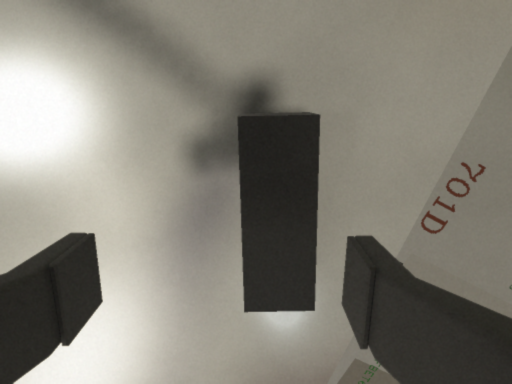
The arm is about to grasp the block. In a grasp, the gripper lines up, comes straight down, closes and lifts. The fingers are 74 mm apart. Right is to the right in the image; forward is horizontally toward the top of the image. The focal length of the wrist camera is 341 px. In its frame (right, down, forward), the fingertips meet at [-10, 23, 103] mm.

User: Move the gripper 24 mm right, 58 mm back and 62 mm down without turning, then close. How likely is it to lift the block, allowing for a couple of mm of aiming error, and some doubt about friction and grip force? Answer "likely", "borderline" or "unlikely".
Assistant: borderline
